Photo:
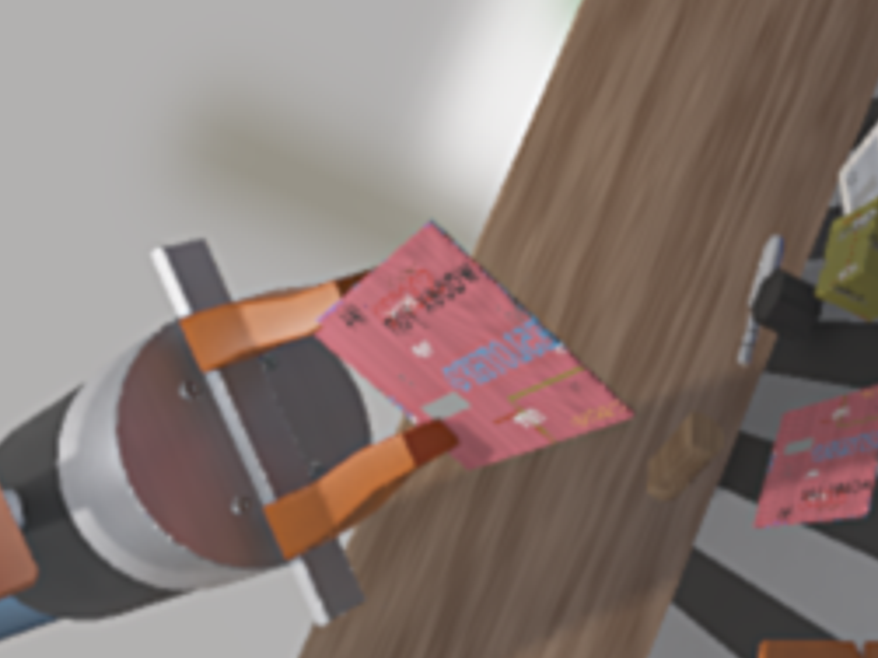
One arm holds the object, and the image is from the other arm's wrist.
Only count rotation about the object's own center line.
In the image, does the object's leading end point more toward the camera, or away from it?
Toward
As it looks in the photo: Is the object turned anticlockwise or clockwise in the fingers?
Anticlockwise
